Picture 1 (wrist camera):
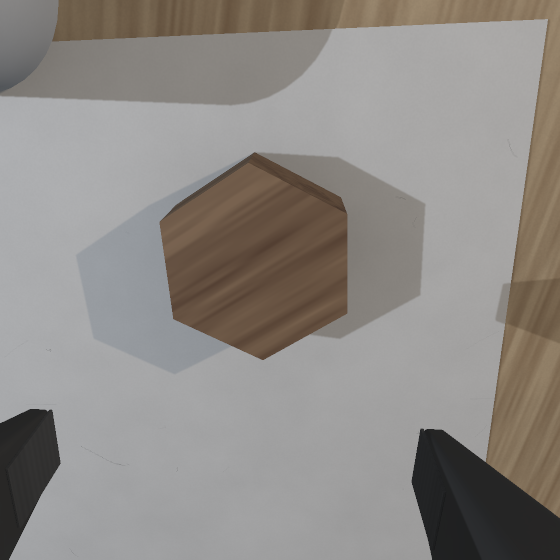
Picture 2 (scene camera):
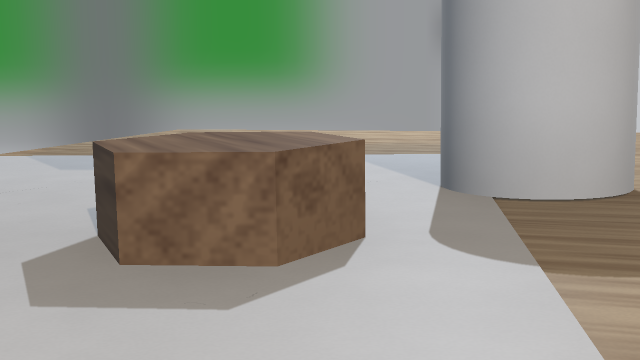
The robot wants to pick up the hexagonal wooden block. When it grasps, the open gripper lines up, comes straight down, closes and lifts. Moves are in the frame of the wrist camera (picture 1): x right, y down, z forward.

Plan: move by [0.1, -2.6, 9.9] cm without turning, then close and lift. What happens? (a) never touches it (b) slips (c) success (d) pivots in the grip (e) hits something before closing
c

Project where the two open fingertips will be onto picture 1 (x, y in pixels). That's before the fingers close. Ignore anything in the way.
[164, 300] and [355, 309]

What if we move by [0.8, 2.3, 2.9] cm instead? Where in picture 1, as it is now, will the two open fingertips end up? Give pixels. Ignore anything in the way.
[132, 485] and [417, 500]
